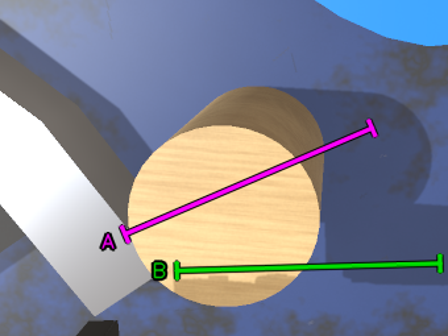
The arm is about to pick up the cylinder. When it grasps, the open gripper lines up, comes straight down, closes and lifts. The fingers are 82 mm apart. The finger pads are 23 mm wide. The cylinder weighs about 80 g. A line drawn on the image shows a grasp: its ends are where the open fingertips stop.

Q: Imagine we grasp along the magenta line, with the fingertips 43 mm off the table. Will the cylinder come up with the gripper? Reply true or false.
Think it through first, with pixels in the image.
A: Open fingertips: (125, 234) and (372, 128)
Way in: clear.
The fingers overlap it by 26 mm from their tips.
Width at the pads: 49 mm
Once gripped, the pads press on it head-on.
Weight: about 80 g
Center of mass: (243, 179), 1 mm horizontally from the middle of where it's gripped
The pads can hold that.
Answer: true
